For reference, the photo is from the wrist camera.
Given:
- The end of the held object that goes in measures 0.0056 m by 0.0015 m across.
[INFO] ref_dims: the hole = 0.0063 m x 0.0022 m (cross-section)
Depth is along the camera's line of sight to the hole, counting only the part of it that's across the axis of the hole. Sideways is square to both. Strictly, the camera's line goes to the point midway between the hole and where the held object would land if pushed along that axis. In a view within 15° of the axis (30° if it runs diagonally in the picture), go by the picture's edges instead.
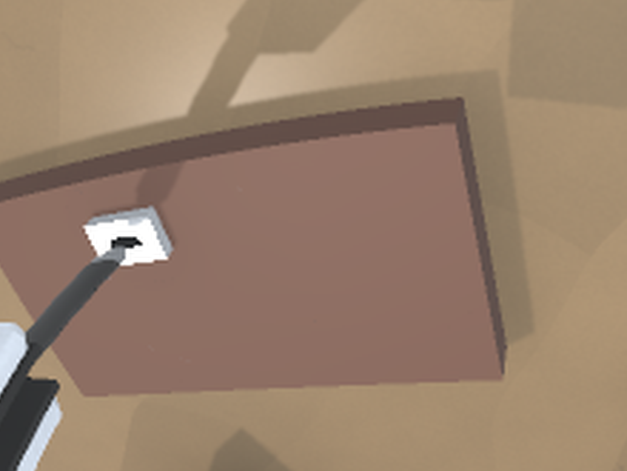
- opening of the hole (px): x=124, y=242
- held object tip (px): x=117, y=249
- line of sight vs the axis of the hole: 47 deg
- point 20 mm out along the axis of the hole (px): x=62, y=337
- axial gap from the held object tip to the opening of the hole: 3 mm
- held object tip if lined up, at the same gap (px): x=114, y=257
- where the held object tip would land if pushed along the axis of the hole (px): x=127, y=235
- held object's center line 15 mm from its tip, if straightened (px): x=69, y=321
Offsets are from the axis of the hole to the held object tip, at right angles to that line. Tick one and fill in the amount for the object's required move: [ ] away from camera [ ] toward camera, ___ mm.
Away from camera, 2 mm
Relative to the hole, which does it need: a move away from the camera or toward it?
away
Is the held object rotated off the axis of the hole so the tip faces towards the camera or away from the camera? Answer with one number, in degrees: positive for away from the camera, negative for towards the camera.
8
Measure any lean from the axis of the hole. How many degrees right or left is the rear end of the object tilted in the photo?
6° left.
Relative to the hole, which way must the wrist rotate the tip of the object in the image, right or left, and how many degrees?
Left, 6 degrees
